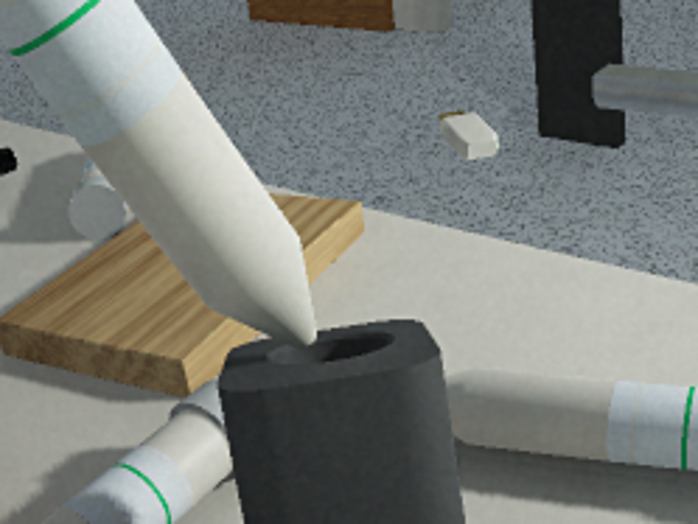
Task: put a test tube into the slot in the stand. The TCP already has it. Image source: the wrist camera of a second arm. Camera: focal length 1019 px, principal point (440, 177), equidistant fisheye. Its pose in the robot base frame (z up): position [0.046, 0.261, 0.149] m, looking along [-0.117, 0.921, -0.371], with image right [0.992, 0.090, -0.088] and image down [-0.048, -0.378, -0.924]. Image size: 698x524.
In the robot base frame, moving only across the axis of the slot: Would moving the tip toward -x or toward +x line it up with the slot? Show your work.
Move to the right ≈ 4.0 mm, along [0.96, 0.27, -0.01]
Move further from the camera ≈ 1.5 mm, along [-0.26, 0.91, -0.32]
x: 4.0 × 0.96 + 1.5 × -0.26 = 3.4 mm
So: +x
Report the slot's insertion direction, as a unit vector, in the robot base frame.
[0.08, -0.31, -0.95]
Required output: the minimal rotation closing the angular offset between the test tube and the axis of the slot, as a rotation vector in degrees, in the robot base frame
[-29, 16, -8]
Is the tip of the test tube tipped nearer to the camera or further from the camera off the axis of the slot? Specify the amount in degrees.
further, 25 degrees
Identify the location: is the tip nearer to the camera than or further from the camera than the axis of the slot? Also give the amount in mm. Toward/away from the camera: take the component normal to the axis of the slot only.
Can't tell exactly from this view: probably between 5.0 mm nearer and 5.0 mm further. I'd look again from closer, or from another side.
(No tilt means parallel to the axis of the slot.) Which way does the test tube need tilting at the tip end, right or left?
Left
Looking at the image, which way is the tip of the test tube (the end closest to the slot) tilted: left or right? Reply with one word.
right
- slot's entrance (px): (330, 347)
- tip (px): (305, 338)
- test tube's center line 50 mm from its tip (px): (130, 107)
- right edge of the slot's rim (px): (390, 337)
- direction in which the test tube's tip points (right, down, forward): [0.45, 0.74, 0.49]
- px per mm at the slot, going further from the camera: 1.2
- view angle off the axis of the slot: 78 degrees
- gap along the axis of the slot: 2.4 mm
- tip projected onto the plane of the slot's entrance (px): (307, 352)
